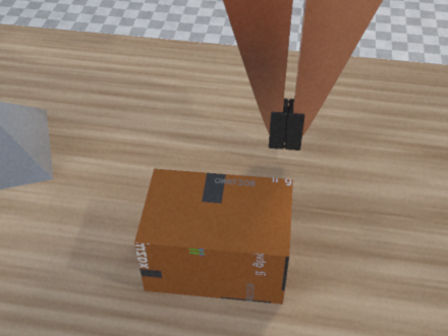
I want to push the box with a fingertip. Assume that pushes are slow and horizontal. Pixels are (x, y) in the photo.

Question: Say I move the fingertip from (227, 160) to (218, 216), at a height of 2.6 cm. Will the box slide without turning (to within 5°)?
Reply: Yes.
